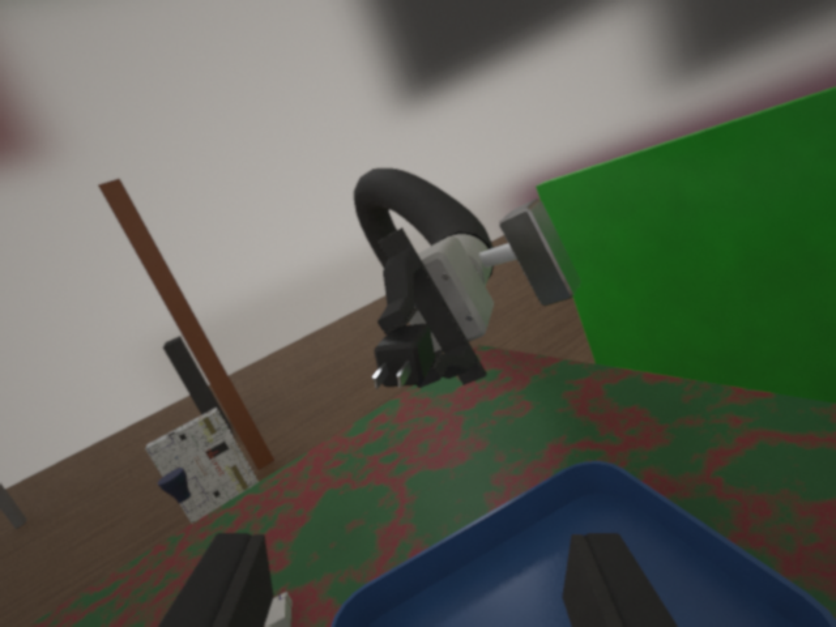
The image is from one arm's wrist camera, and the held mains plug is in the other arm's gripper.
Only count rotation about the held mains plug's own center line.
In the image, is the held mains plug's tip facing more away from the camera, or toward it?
Toward

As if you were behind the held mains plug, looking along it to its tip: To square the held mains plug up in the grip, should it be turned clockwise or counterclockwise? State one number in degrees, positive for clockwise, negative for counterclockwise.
19

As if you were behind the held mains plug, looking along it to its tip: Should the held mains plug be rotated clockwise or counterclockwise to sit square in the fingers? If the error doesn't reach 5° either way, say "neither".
Clockwise

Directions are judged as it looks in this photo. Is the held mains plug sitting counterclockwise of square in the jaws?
No

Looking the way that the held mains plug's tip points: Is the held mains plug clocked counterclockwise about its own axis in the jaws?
Yes
